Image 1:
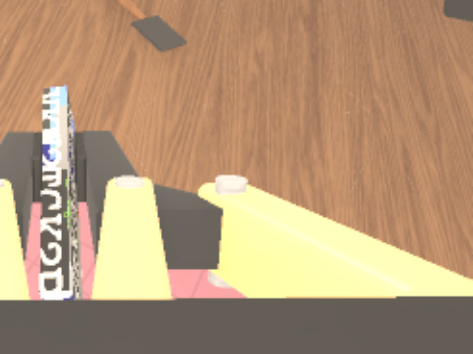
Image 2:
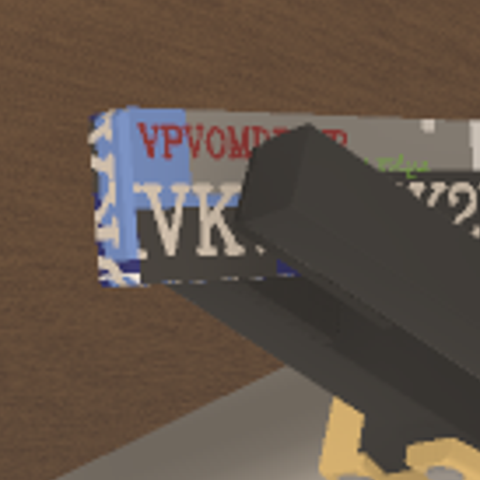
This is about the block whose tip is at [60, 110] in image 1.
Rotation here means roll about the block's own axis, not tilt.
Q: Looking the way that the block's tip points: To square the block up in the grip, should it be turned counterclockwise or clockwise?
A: Clockwise
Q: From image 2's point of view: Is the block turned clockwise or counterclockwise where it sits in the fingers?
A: Clockwise
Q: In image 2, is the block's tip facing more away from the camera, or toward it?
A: Toward
